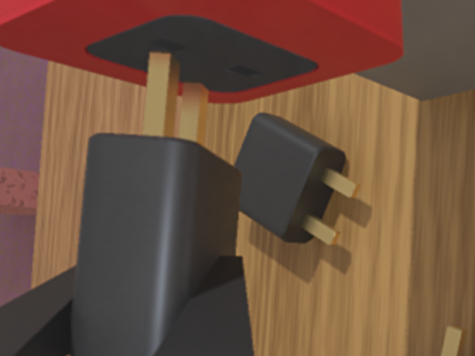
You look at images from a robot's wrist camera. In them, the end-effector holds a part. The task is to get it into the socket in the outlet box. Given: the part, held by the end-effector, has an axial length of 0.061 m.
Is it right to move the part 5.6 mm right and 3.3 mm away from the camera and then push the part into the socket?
Not yet. Swing the part's back end 6 deg right and 4 deg toward the camera, pivoting on its tip. Turn it 33 deg counterclockwise, as seen from its back end. Then make that move, and slide it straight in.
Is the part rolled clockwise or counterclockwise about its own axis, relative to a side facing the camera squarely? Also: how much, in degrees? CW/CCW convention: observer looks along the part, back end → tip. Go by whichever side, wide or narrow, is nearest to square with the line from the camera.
Counterclockwise, 18 deg
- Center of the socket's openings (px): (208, 60)
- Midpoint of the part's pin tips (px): (182, 71)
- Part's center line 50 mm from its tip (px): (162, 300)
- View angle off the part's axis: 76 deg
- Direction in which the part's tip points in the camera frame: [0.06, -1.00, 0.08]
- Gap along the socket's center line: 4.0 mm
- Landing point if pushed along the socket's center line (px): (181, 53)
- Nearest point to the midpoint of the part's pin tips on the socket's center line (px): (208, 77)
